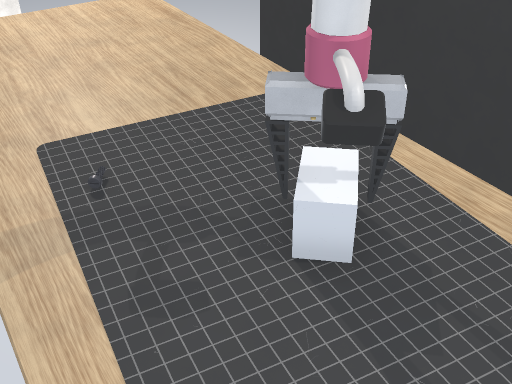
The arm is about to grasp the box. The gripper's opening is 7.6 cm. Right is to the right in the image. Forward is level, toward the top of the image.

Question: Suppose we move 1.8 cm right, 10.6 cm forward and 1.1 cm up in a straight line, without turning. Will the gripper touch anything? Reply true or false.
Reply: false
